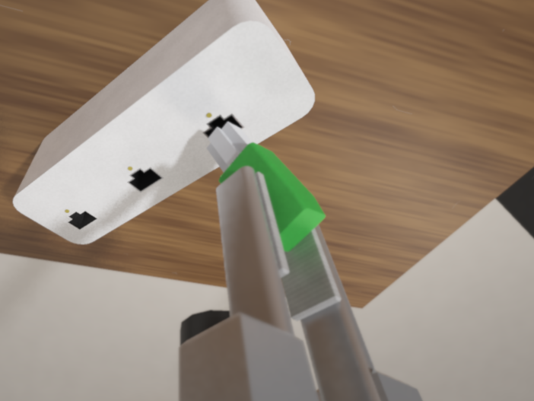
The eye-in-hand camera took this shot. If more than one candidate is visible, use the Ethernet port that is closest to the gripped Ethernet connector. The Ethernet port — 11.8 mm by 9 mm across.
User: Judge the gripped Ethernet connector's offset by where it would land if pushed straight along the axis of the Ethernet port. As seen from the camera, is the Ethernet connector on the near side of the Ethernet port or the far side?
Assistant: near
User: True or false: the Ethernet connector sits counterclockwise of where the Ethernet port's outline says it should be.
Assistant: True.
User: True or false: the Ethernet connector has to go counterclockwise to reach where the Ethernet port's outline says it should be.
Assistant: False.
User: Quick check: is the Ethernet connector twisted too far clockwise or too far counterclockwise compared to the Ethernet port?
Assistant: counterclockwise
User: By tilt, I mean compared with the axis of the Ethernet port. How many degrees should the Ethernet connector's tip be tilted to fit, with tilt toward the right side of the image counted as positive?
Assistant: 21°
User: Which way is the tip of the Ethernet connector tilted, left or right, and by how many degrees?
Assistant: Left, 21 degrees
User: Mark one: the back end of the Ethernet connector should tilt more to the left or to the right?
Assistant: left
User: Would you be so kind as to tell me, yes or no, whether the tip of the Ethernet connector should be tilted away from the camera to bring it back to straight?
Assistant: Yes
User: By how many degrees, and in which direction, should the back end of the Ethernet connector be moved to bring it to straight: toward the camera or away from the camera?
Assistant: 5°, toward the camera
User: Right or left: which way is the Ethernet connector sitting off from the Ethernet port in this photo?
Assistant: left
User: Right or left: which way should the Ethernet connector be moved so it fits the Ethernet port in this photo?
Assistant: right
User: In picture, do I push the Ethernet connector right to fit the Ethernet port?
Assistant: Yes
